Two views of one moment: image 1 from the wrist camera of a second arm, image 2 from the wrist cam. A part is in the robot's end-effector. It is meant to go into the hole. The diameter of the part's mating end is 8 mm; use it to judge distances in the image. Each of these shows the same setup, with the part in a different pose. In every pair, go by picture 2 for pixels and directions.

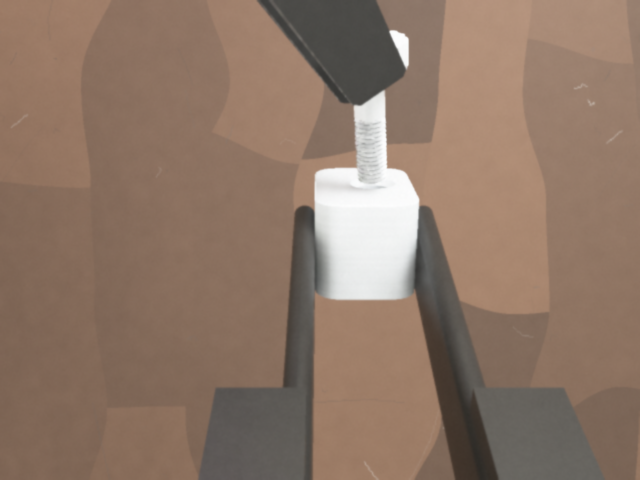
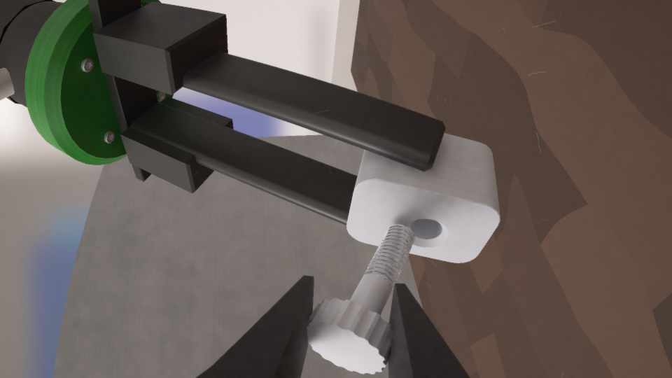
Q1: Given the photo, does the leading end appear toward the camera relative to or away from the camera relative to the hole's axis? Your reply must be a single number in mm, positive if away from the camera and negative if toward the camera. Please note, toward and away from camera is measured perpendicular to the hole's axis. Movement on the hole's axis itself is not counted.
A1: -2.2
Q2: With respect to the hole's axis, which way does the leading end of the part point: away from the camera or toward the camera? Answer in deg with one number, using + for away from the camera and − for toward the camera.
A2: 7
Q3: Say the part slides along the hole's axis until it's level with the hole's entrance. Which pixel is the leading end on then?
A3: (402, 226)
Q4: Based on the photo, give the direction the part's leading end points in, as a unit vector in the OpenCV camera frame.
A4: [0.43, -0.57, 0.70]

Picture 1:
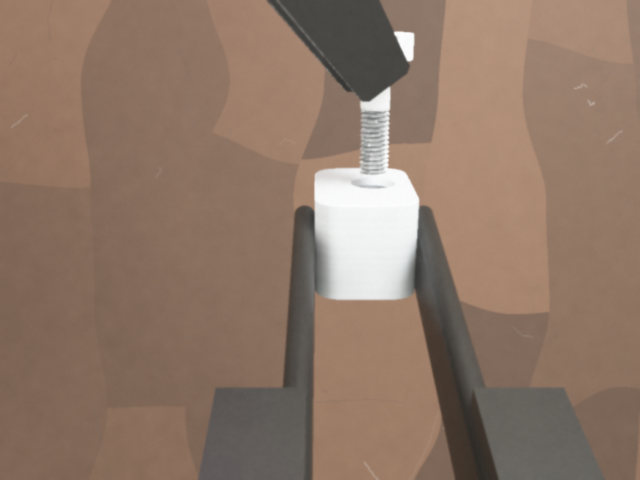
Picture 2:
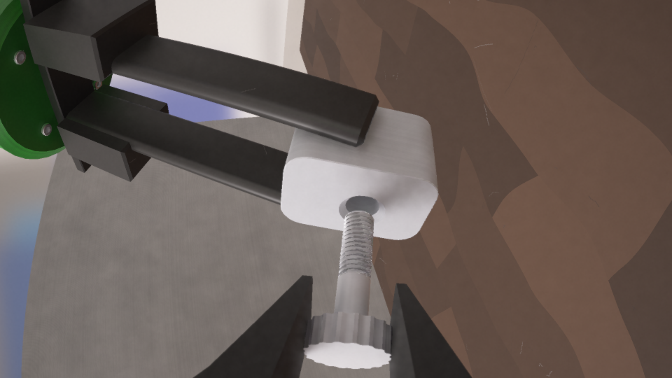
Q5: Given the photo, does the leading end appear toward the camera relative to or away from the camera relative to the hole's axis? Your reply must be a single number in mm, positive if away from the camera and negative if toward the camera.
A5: 0.0
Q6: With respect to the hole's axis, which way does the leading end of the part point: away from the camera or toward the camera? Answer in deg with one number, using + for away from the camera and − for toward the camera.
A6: 0
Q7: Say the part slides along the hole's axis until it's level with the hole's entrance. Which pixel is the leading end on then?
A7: (360, 211)
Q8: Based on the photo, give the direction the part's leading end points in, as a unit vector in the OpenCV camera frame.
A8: [0.10, -0.74, 0.67]

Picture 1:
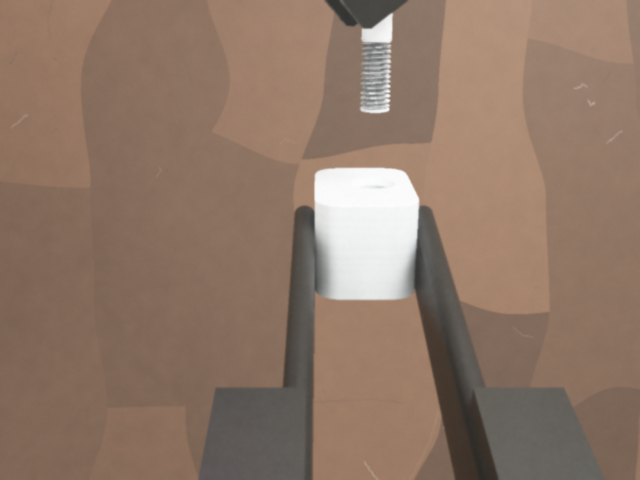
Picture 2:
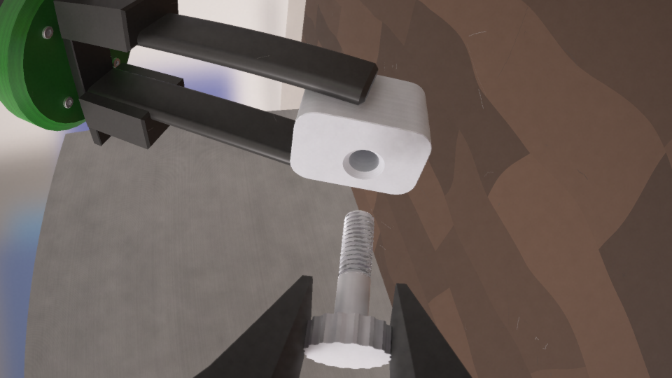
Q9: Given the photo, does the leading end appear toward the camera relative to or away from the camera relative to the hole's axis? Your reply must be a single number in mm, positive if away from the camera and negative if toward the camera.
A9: 0.0
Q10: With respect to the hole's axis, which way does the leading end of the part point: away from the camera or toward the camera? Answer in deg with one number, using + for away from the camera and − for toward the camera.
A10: 0
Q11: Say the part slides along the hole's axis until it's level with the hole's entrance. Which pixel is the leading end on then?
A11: (363, 165)
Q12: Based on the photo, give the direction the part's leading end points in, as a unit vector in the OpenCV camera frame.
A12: [0.10, -0.74, 0.66]

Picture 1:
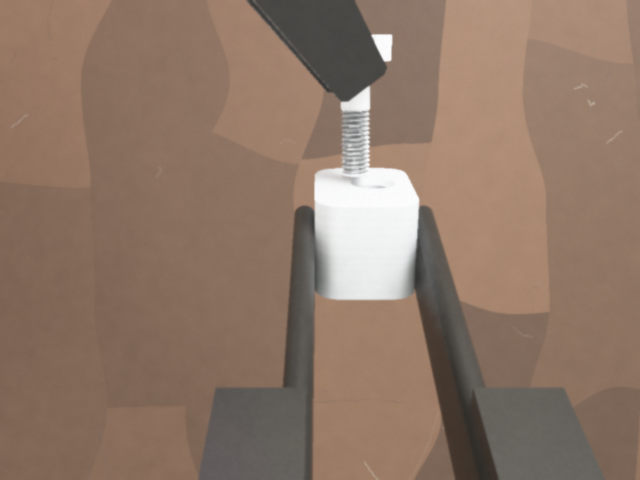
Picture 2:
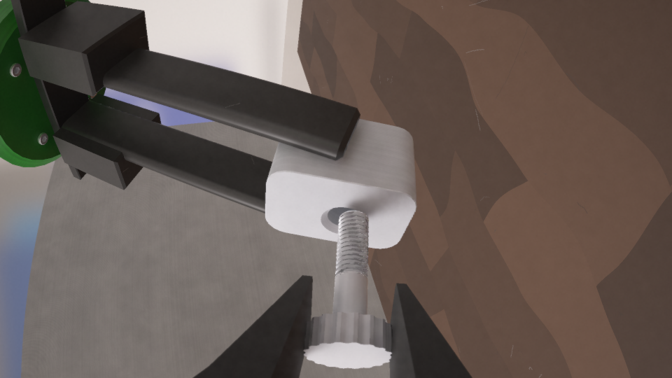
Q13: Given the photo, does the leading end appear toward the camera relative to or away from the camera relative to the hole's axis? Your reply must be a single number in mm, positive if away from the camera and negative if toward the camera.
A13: -4.5
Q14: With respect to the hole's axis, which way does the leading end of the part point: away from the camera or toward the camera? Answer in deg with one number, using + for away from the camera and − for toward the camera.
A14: 1
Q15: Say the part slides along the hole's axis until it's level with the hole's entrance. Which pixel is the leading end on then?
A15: (354, 212)
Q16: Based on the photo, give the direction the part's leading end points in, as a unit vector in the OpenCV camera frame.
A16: [0.06, -0.74, 0.67]
